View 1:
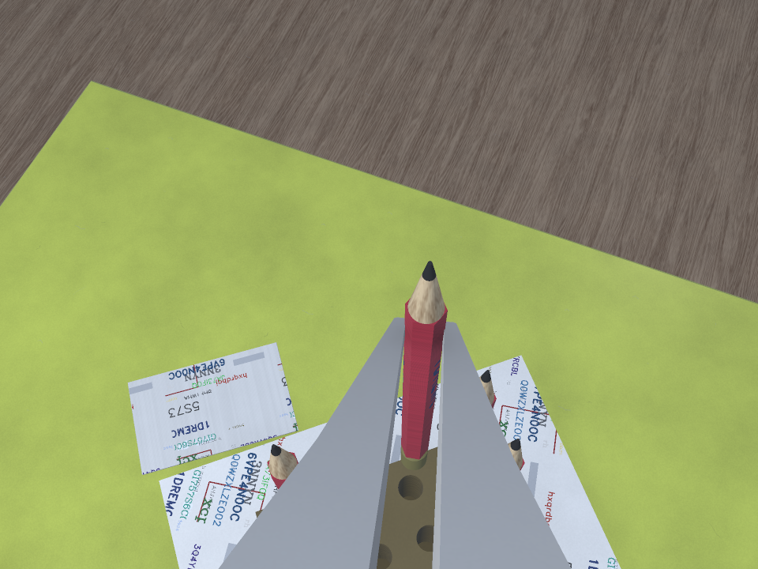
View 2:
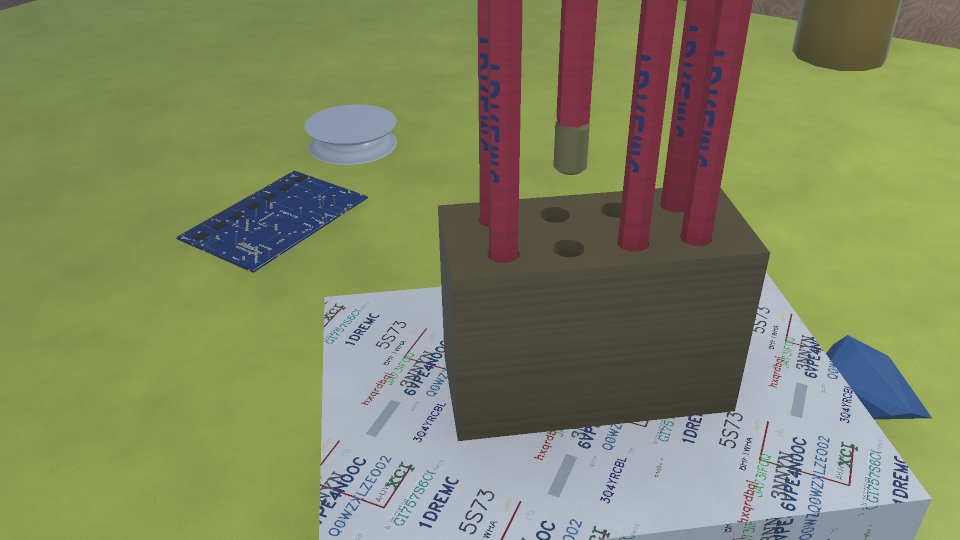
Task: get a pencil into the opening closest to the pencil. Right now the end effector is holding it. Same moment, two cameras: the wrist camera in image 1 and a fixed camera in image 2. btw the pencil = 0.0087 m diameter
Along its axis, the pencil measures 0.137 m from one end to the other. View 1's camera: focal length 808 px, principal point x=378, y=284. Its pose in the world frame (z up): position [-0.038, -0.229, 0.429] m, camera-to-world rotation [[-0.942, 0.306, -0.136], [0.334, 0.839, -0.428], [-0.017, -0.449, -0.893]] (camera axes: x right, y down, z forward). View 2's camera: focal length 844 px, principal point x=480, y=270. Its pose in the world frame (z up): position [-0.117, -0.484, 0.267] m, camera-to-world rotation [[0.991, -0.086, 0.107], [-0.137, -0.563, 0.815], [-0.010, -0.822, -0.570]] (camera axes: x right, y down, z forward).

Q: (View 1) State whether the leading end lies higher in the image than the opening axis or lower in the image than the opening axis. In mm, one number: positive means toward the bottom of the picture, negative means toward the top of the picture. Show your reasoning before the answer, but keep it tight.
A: Leading end at x=413, y=458, opening at x=410, y=487
Gap along the axis ≈ 27.2 mm
Pushed straight in, it lands at x=412, y=477
Its miss has a component of 10.3 px toward the top of the picture
Scale that way ≈ 2.78 px/mm
Offset = 10.3 / 2.78 = 3.7 mm
Answer: -3.7
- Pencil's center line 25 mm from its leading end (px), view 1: x=415, y=436
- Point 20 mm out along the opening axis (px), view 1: x=411, y=474
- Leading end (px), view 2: x=569, y=168
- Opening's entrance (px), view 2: x=568, y=248
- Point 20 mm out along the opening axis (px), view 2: x=572, y=186
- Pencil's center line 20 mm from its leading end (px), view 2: x=574, y=97
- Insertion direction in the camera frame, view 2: [0.01, 0.82, 0.57]
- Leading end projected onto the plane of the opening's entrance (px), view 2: x=565, y=255

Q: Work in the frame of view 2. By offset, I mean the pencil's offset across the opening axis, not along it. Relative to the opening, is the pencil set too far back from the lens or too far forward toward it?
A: Too far forward toward the lens, 3.7 mm.
